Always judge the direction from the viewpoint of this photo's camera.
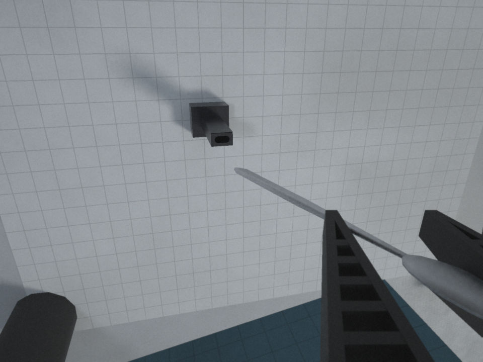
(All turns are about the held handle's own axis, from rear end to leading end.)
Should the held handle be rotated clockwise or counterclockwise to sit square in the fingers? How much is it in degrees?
16 deg counterclockwise

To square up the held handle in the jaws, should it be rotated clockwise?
No
